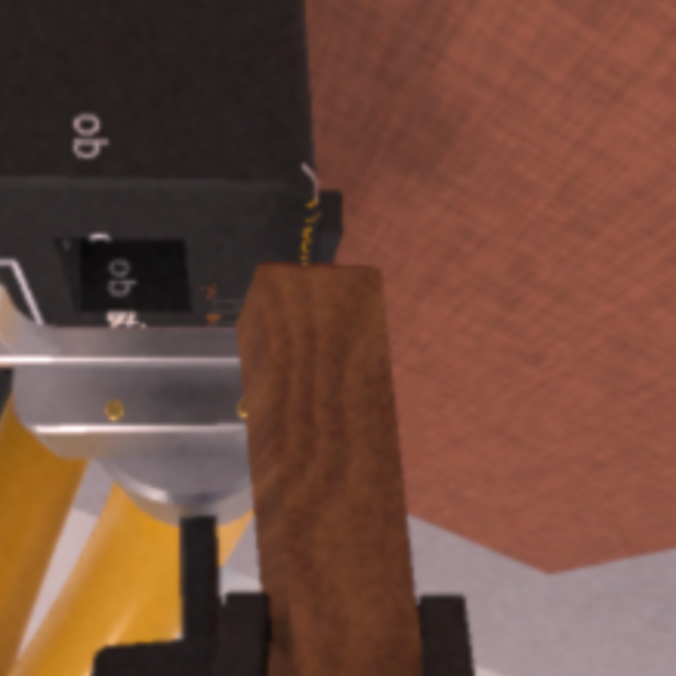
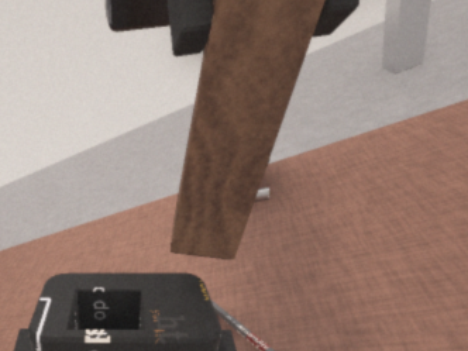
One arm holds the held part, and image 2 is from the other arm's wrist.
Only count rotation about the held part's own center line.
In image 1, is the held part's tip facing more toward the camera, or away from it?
Away

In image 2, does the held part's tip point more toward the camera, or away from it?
Away

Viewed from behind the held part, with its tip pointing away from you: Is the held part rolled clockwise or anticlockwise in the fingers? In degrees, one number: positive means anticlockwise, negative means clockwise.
-17

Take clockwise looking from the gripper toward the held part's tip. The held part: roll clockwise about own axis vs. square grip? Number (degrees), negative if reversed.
+17
